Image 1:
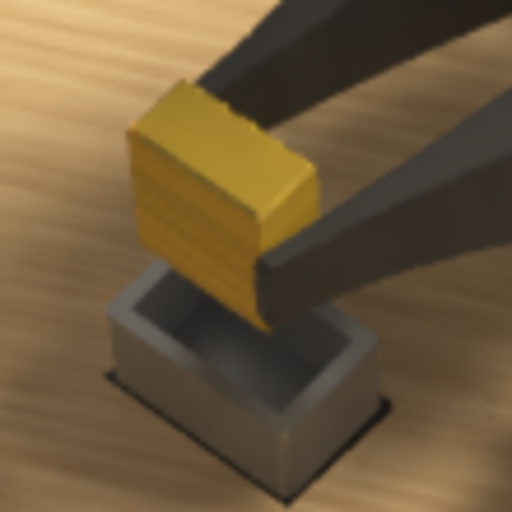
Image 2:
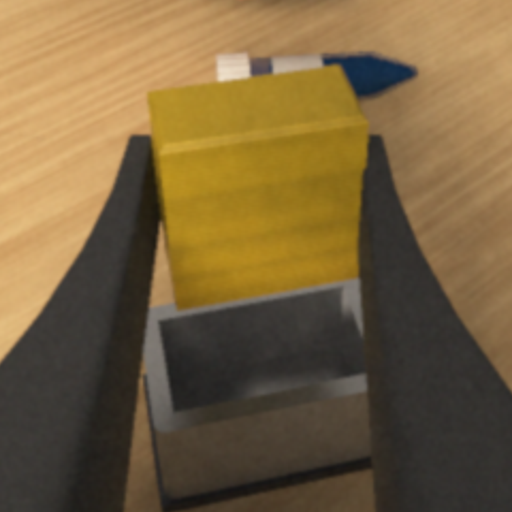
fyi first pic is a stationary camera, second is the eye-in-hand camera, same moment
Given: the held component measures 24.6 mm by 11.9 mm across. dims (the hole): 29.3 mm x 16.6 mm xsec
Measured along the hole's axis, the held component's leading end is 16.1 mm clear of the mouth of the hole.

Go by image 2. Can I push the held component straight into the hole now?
Yes. It's lined up and straight, so slide it straight in.
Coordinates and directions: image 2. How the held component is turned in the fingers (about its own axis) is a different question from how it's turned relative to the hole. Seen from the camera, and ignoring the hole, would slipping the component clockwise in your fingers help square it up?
Yes
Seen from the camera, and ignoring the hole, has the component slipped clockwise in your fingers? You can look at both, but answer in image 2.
No
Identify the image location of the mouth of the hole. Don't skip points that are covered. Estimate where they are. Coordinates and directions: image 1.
(241, 324)
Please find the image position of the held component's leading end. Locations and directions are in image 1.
(231, 265)
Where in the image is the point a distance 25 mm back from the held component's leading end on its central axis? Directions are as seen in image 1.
(222, 160)
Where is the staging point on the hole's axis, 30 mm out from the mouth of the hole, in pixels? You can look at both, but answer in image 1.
(231, 202)
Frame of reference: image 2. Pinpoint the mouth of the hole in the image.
(263, 345)
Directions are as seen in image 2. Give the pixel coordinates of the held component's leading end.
(259, 266)
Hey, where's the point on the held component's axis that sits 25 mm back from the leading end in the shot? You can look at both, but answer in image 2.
(255, 124)
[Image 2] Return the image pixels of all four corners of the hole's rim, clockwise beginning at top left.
(157, 320), (343, 286), (375, 371), (173, 412)
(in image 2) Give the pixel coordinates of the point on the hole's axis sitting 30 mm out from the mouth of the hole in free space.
(259, 197)
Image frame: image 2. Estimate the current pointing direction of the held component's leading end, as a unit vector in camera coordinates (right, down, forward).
[0.00, 0.78, 0.63]
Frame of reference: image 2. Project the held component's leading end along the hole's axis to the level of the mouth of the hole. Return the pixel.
(261, 339)
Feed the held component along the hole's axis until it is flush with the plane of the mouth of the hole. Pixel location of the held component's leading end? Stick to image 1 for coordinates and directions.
(237, 329)
